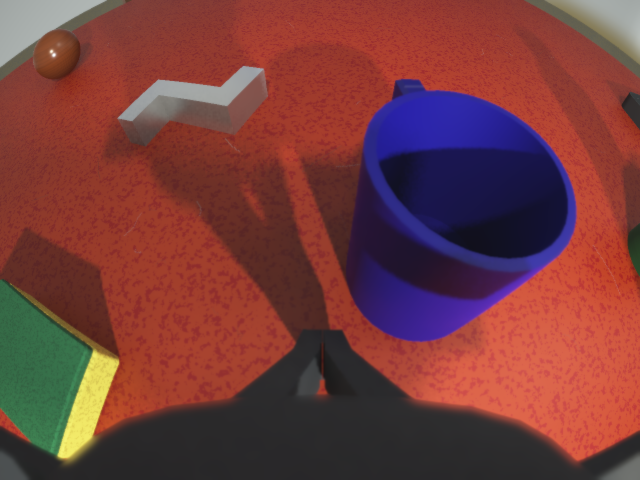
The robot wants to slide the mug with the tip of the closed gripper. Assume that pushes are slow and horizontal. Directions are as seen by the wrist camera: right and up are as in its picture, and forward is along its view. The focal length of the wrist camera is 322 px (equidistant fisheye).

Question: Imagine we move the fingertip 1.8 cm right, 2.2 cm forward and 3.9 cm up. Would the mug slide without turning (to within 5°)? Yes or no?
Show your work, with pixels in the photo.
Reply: The push goes from (322, 346) to (361, 250).
In the photo, it goes mostly up.
The center of mass is at (433, 224). Projected to the push's height, it's at (418, 251).
The push's line passes left of the center of mass.
Pushing up, left of the center of mass, turns it clockwise.
Answer: No

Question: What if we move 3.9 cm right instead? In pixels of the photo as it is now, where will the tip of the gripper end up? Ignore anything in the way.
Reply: (413, 343)
